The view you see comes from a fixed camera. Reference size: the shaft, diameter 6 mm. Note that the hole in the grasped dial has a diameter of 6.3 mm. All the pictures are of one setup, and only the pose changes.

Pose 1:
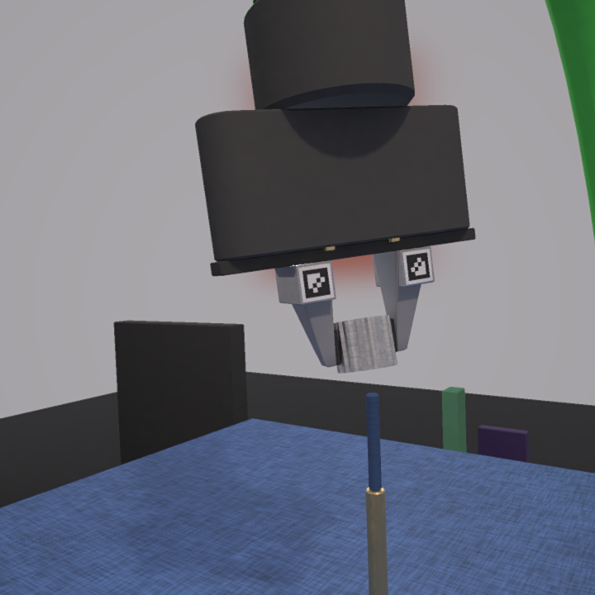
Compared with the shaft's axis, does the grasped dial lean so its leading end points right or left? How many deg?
Right, 7 degrees
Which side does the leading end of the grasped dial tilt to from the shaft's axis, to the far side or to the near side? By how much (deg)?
Near side, 7 degrees

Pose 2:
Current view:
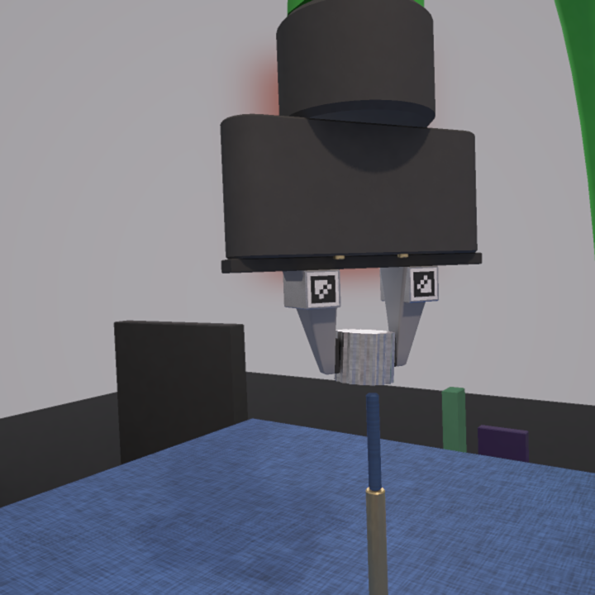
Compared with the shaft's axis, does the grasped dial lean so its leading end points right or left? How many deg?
Left, 4 degrees
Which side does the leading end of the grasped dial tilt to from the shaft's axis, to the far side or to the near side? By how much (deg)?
Near side, 3 degrees

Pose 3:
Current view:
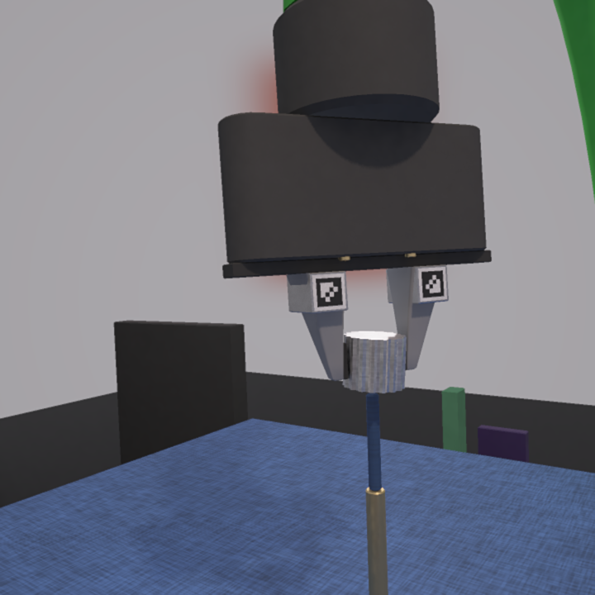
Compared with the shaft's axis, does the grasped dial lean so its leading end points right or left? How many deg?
Left, 3 degrees
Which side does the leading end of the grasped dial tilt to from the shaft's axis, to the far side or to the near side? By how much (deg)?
Far side, 1 degree

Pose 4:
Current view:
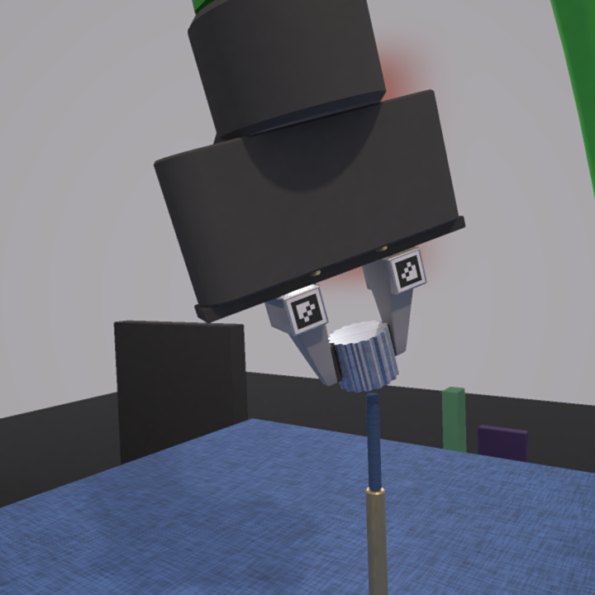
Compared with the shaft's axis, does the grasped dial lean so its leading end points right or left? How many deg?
Right, 11 degrees
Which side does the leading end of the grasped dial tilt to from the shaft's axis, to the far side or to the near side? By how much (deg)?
Far side, 13 degrees

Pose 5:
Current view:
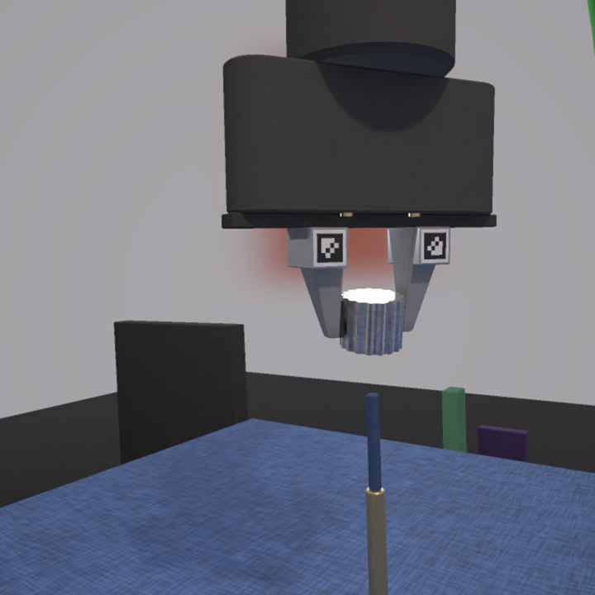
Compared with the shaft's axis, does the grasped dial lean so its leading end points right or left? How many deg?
Left, 4 degrees
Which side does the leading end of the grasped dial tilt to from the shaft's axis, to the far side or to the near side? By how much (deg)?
Far side, 11 degrees
